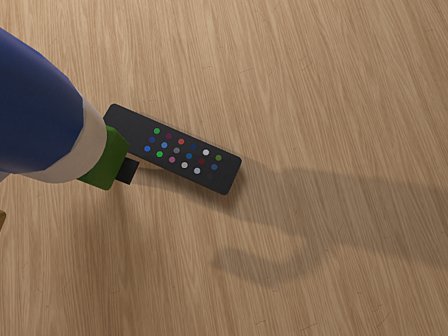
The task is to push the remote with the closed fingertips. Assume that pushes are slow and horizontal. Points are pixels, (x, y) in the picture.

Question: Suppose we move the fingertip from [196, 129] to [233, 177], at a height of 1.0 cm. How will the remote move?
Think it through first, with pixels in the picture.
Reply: In the picture, it goes mostly down.
The center of mass is at [168, 148].
The push's line passes right of the center of mass.
Pushing down, right of the center of mass, turns it clockwise.
Answer: It slides, and turns clockwise by about 15° (seen from above).
